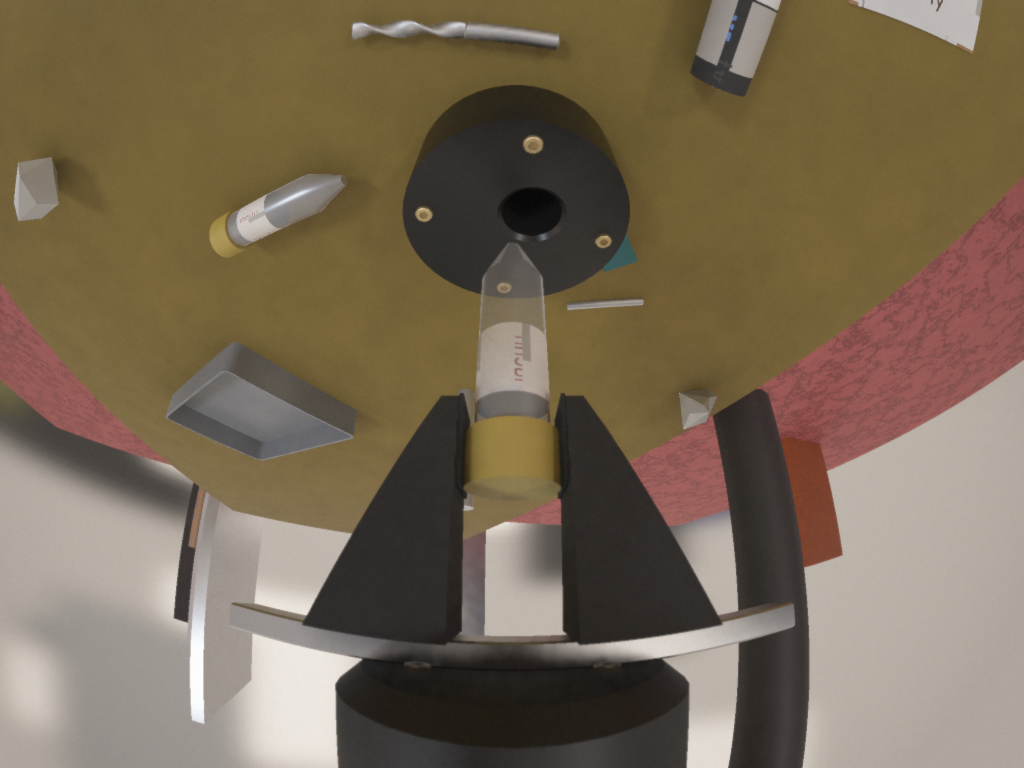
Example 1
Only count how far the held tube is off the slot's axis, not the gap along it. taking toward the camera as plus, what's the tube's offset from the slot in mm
-1.0 mm
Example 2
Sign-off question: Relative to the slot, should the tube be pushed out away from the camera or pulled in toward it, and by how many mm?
In toward the camera, 1.0 mm
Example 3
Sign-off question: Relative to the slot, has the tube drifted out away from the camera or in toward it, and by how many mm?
Out away from the camera, 1.0 mm
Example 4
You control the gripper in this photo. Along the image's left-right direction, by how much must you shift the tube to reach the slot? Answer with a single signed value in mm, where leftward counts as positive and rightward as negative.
-6.7 mm
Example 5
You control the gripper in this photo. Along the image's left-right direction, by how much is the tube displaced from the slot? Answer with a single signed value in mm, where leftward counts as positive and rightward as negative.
+6.7 mm
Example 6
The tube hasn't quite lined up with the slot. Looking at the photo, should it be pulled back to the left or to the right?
It should be pulled back to the right.
